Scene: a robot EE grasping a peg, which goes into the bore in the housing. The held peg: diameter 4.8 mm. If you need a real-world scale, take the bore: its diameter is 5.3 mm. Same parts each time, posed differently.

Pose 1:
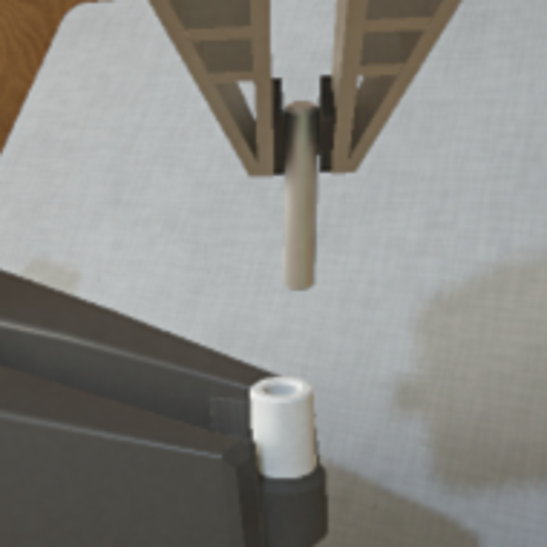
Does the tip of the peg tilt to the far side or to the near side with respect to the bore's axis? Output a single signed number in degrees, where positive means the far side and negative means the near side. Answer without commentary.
12

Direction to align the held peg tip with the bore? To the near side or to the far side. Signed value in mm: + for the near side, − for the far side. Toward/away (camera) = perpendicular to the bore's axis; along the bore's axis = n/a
0.4

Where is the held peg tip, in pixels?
(298, 285)

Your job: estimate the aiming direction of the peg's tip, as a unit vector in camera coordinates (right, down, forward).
[0.02, 0.93, 0.36]

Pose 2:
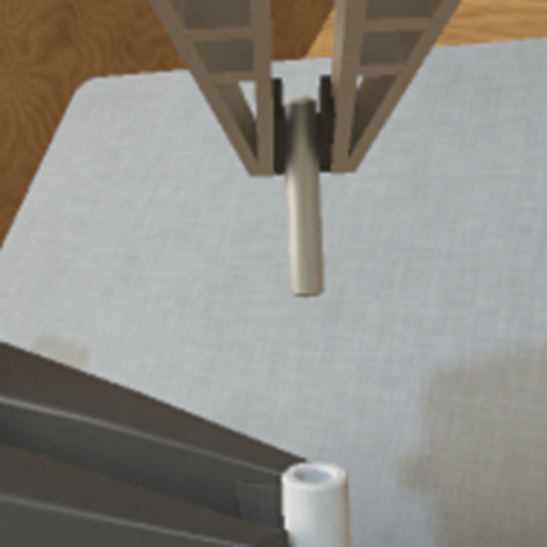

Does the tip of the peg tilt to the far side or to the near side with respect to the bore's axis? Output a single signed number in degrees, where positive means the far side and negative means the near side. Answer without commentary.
0

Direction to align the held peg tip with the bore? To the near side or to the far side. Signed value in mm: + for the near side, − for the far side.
0.0

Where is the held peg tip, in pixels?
(307, 294)

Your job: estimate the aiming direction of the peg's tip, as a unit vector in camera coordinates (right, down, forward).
[0.05, 1.00, 0.07]

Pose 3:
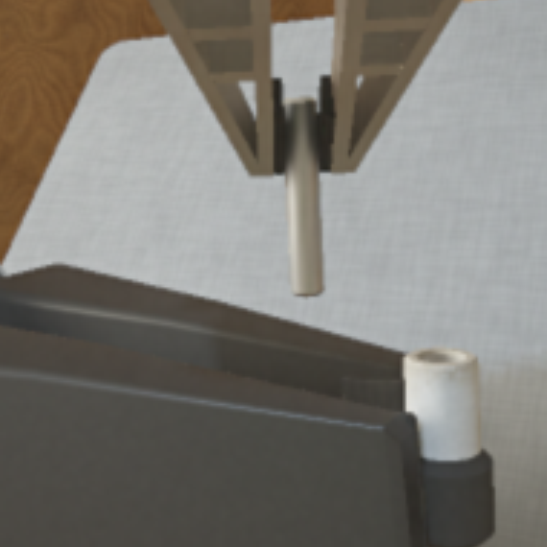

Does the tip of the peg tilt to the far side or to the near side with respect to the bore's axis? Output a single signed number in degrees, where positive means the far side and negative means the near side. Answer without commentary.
0

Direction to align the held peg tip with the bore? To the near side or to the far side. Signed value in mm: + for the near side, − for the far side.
8.2

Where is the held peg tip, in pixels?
(307, 294)

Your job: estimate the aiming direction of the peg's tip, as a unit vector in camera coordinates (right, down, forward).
[0.05, 1.00, 0.07]

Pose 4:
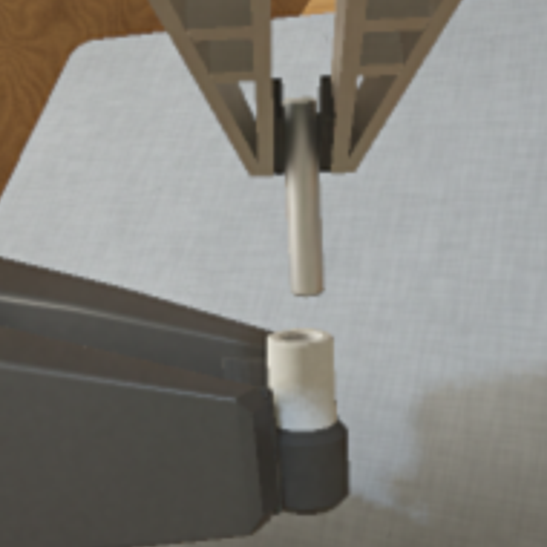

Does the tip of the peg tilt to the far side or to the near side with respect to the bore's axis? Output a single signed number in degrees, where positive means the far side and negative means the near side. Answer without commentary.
0

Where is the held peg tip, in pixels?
(307, 294)

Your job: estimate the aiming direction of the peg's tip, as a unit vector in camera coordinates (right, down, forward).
[0.05, 1.00, 0.07]

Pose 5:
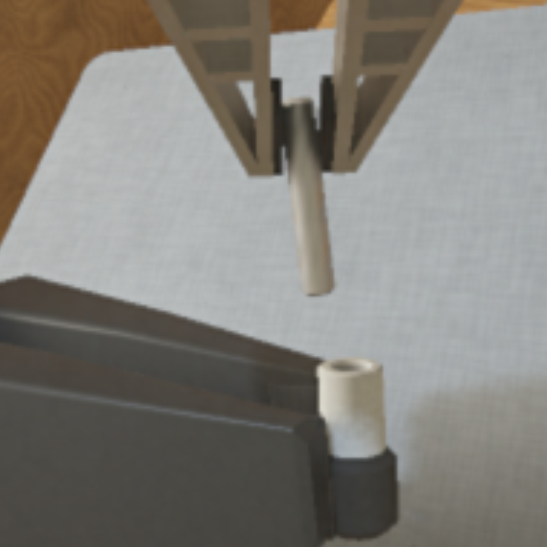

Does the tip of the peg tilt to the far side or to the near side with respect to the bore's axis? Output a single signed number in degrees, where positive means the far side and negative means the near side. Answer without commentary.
3

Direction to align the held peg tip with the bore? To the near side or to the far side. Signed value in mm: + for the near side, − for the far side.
-3.3

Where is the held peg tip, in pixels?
(318, 293)

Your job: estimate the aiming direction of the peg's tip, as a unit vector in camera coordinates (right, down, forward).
[0.13, 0.99, 0.11]

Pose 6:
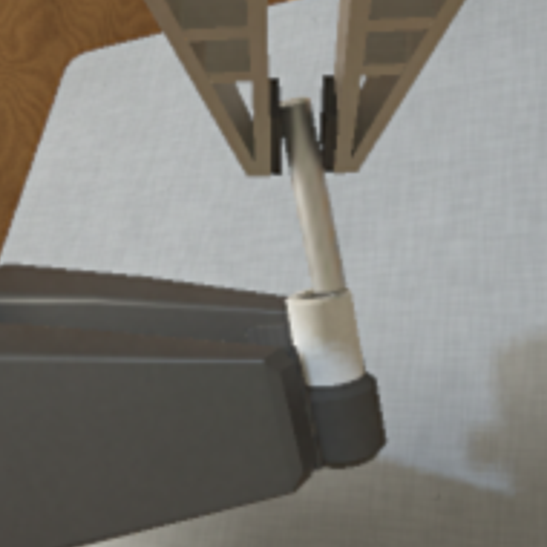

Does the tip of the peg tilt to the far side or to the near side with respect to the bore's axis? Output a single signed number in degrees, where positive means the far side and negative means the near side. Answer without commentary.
2

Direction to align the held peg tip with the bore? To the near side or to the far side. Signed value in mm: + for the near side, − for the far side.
-1.1

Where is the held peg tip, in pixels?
(330, 291)

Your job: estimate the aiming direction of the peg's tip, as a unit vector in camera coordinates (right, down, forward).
[0.20, 0.97, 0.10]

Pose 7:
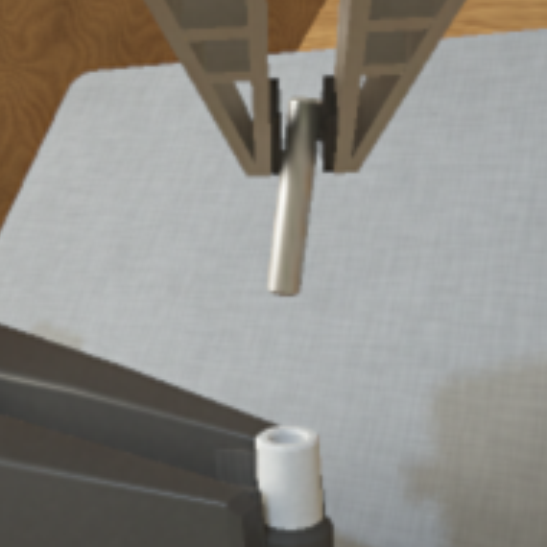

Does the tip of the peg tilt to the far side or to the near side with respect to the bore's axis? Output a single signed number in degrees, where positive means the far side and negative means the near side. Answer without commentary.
-1

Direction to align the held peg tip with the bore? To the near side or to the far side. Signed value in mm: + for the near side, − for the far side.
-5.5

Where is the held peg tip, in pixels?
(283, 293)

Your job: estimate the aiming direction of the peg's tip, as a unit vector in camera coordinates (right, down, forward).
[-0.11, 0.99, 0.06]

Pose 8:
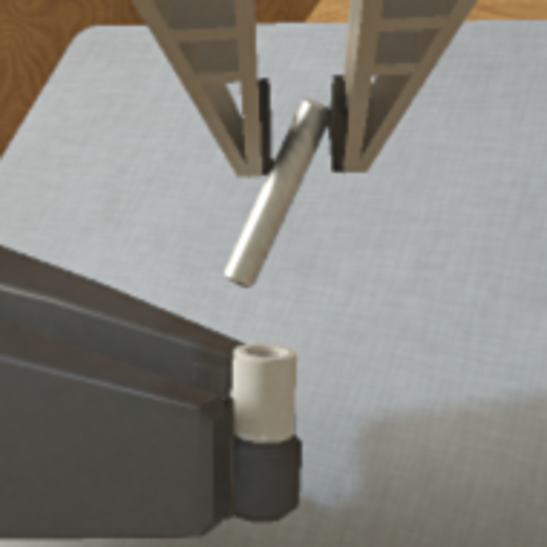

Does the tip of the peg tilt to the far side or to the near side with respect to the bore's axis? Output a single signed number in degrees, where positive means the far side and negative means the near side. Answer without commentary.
2

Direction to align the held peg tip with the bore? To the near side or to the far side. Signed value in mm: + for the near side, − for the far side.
-4.5

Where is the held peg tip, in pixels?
(237, 281)

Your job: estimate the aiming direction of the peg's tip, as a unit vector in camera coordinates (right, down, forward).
[-0.41, 0.91, 0.12]
